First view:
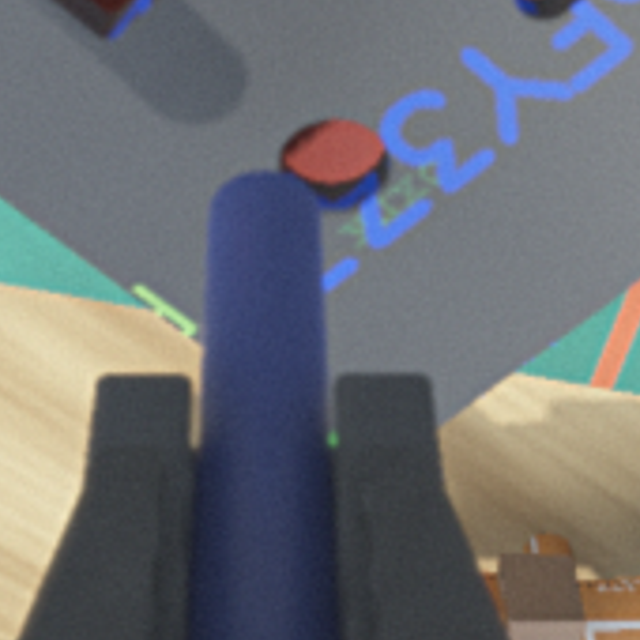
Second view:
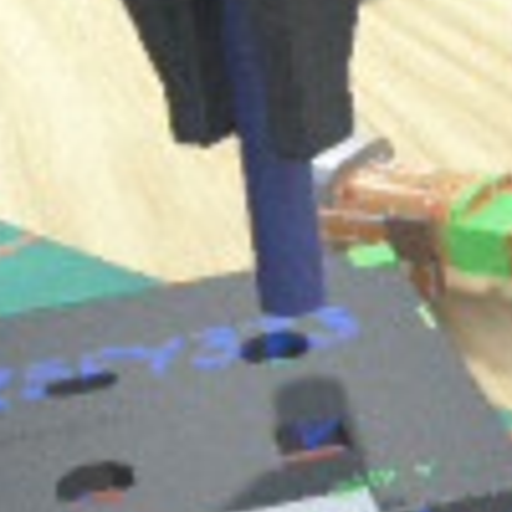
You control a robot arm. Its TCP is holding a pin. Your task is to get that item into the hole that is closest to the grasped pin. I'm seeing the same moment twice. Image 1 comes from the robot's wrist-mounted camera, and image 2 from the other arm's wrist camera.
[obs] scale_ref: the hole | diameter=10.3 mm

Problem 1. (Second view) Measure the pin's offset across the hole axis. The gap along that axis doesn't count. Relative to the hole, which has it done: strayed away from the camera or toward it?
toward
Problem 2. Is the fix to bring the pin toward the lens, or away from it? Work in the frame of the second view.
Away from the lens, 5.7 mm.
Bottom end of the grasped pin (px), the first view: (264, 215)
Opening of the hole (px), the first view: (333, 167)
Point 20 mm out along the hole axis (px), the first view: (344, 325)
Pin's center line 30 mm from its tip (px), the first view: (263, 513)
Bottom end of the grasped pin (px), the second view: (294, 302)
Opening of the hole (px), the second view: (274, 347)
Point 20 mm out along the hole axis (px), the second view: (256, 221)
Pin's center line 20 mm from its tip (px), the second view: (277, 168)
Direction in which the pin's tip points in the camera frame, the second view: [0.09, 0.87, 0.48]
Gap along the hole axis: 9.3 mm
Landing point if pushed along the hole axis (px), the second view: (302, 360)
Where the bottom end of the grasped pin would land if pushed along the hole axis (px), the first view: (264, 148)
